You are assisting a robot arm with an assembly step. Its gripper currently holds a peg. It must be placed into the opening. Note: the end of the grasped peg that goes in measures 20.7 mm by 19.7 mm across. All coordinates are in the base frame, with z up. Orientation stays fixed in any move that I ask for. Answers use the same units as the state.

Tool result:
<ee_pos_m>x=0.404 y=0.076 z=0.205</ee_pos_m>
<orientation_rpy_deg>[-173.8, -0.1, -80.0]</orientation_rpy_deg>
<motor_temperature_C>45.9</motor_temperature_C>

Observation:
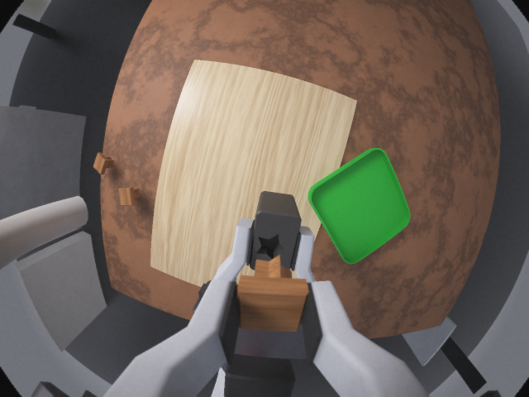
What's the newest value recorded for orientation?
[-173.8, -0.1, -80.0]
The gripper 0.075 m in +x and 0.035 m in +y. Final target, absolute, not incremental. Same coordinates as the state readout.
x=0.479 y=0.111 z=0.205
